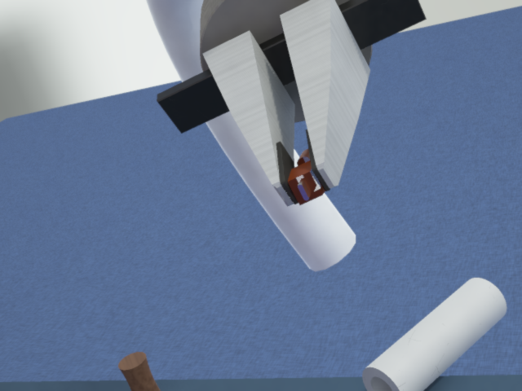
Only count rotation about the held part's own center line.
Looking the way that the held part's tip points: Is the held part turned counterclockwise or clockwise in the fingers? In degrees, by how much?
Clockwise, 2 degrees
